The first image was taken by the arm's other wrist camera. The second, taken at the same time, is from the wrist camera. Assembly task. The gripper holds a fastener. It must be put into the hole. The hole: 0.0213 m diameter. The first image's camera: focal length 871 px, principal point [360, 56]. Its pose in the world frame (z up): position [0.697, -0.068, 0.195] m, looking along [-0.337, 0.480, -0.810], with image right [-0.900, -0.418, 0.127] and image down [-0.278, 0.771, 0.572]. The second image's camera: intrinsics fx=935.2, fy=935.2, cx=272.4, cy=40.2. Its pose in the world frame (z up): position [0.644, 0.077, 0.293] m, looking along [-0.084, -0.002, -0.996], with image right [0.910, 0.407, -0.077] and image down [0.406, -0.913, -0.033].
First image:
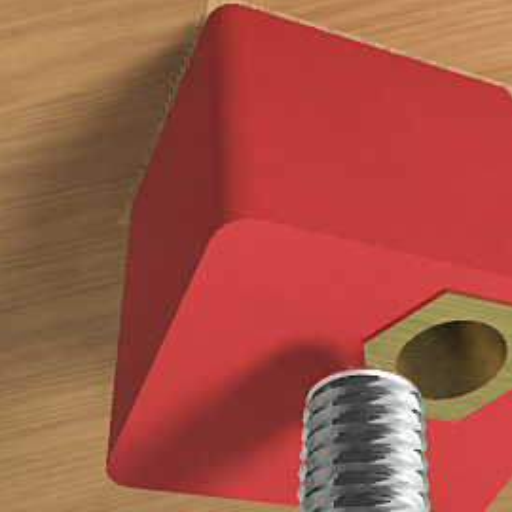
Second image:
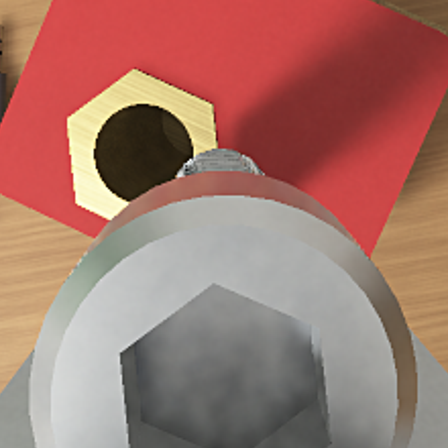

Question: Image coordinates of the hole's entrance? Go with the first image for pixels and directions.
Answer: [451, 361]

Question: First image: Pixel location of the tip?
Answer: [364, 399]

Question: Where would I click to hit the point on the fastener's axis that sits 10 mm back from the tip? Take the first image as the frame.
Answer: [363, 457]

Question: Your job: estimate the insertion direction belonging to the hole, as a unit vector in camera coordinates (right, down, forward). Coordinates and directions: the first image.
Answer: [-0.16, -0.51, 0.84]

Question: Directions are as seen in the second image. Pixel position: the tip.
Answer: [220, 198]

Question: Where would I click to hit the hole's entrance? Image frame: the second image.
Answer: [143, 154]

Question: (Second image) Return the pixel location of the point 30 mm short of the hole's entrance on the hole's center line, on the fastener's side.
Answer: [101, 181]

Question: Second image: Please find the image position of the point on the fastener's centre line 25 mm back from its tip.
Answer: [221, 219]

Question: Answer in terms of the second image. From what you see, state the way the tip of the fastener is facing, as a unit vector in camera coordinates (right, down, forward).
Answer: [-0.06, 0.03, 1.00]

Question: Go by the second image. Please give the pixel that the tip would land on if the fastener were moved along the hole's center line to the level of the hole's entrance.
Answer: [229, 188]

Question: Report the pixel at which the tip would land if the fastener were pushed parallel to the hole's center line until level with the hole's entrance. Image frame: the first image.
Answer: [354, 348]

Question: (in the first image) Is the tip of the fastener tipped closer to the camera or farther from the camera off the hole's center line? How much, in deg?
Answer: 1.7° closer

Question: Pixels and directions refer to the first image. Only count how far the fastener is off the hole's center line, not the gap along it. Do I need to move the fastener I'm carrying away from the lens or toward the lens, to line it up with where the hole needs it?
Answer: I need to move it away from the lens.

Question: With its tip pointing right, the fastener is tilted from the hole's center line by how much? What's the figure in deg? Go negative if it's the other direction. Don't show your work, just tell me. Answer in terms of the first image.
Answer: +10.1

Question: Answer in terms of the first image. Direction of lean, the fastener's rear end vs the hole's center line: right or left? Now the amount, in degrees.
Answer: 10.1° left
